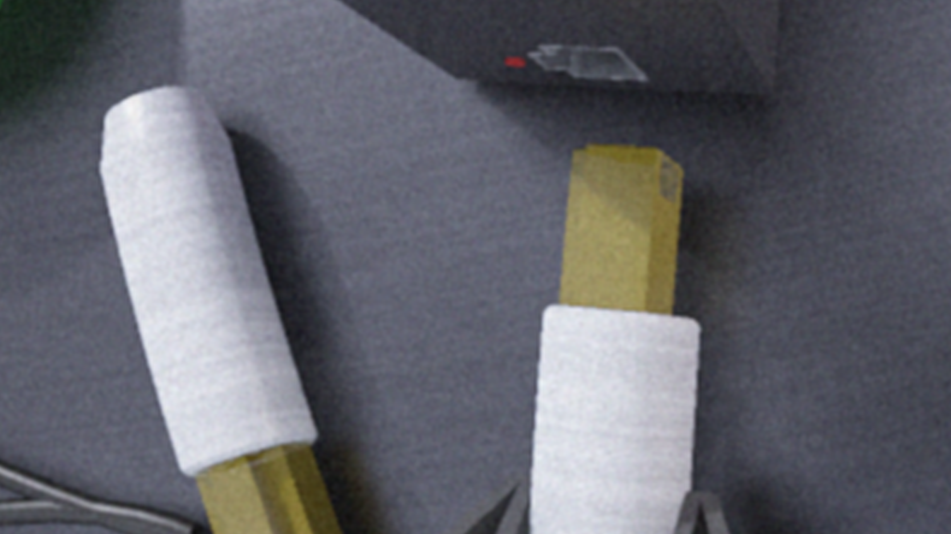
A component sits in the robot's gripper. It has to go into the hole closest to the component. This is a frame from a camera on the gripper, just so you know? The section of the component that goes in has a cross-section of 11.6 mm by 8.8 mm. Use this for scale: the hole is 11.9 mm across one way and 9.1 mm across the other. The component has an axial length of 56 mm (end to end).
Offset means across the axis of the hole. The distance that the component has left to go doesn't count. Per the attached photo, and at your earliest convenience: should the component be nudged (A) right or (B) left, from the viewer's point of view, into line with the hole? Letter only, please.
B
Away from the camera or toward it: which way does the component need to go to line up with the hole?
away
